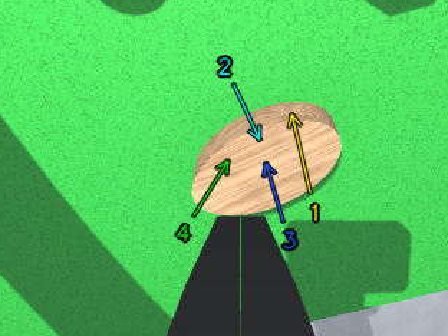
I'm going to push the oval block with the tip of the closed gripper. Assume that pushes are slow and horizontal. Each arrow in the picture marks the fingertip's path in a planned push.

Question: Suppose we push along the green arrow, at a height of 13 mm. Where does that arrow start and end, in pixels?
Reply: From [193, 216] to [227, 161]

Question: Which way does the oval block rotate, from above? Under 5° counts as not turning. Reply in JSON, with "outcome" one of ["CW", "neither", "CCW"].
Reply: {"outcome": "CW"}
